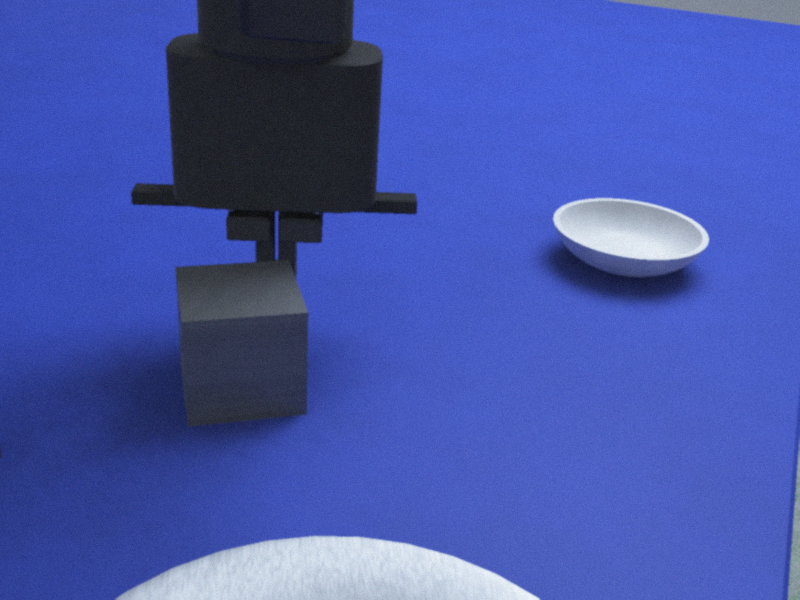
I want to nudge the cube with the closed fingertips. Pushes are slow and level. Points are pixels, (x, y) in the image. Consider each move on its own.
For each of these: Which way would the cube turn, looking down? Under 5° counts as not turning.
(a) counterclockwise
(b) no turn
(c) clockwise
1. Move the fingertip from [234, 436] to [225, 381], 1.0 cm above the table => c
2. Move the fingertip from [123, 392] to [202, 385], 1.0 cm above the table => a
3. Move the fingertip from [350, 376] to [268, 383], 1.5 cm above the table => c
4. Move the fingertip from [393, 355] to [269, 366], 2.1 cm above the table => c
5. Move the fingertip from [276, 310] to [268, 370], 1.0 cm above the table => c
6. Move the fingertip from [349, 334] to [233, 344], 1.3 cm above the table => a
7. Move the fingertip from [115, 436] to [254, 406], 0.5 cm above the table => a
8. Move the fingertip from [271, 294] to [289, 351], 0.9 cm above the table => c
